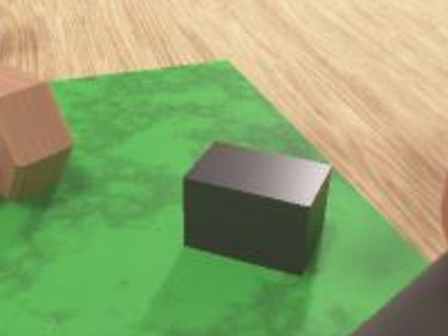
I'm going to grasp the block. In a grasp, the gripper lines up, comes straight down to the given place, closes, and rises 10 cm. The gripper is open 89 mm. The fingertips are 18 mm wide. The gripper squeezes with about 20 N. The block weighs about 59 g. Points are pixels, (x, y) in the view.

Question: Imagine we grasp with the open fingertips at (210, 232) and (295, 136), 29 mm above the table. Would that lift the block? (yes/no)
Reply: yes
